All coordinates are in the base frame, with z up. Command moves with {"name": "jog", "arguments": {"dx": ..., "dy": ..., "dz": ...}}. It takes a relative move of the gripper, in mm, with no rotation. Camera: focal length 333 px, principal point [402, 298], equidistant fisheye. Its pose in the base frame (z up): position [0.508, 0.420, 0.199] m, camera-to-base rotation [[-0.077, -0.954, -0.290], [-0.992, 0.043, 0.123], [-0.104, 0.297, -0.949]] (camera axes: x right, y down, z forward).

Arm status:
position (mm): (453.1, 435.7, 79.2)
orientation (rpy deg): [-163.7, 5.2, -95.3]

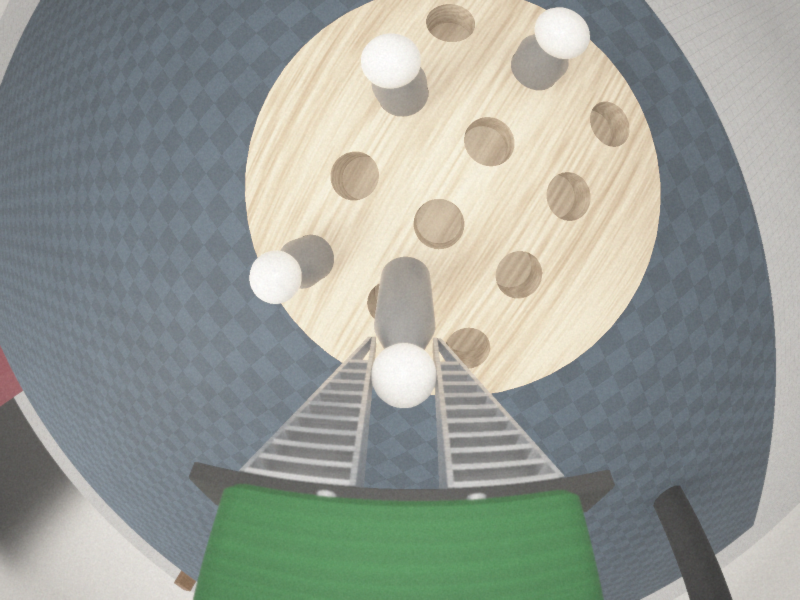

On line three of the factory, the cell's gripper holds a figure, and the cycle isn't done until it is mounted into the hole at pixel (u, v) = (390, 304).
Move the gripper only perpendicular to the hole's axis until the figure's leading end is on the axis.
{"name": "jog", "arguments": {"dx": -15.1, "dy": 9.9, "dz": 0.0}}
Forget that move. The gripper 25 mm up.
{"name": "jog", "arguments": {"dx": 0.0, "dy": 0.0, "dz": 25.0}}
